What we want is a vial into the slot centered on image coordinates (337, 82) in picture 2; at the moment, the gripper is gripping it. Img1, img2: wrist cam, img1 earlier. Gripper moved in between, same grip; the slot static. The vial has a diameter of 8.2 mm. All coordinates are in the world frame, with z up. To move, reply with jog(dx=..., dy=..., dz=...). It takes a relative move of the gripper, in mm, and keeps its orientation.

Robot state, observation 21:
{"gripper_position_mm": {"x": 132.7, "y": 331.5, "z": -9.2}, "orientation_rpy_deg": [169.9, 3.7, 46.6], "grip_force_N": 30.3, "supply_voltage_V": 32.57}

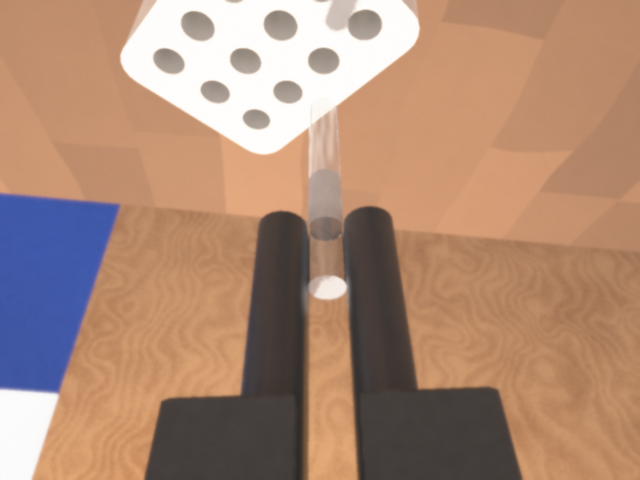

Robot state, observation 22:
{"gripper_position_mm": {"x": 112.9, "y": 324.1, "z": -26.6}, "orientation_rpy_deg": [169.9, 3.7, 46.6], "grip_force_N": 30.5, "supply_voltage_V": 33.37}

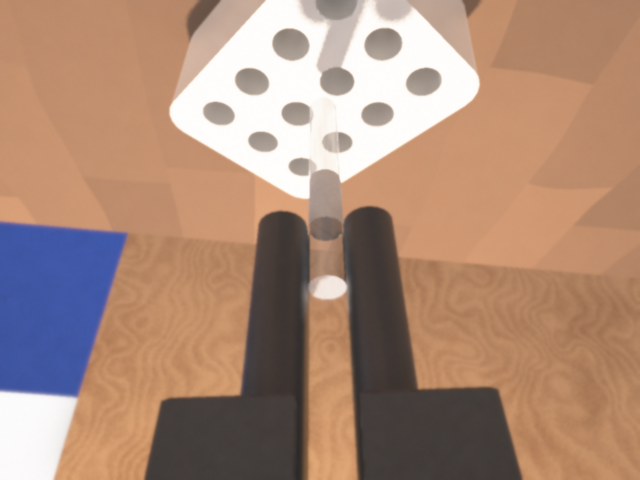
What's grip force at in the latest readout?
30.5 N
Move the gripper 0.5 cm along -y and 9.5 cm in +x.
jog(dx=95.0, dy=-5.0, dz=0.0)
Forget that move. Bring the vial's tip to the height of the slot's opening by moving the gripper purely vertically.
jog(dx=0.0, dy=0.0, dz=-14.6)
